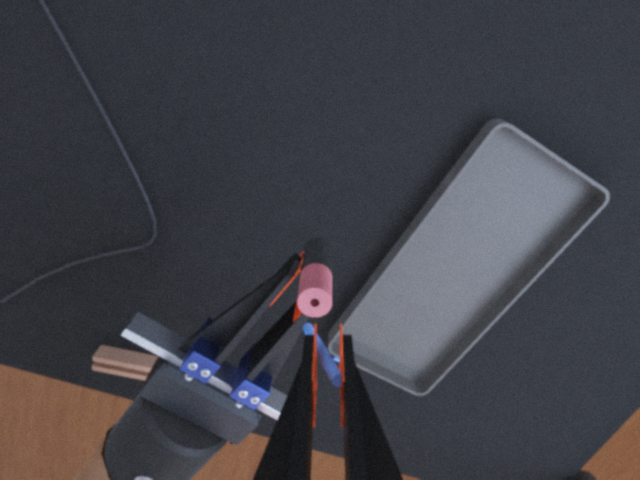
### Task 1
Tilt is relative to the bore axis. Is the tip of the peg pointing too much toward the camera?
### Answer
No
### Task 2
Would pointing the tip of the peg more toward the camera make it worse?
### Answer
No
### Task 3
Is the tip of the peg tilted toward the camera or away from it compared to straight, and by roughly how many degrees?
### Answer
Away from the camera, 17°
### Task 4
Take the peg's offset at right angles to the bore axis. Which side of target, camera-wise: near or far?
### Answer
Far.
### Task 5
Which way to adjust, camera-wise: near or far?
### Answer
Near.
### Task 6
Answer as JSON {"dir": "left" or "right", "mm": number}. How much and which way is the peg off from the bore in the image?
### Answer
{"dir": "left", "mm": 2.4}
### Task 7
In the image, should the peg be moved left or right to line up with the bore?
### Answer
Right
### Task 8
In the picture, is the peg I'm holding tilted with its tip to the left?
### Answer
Yes
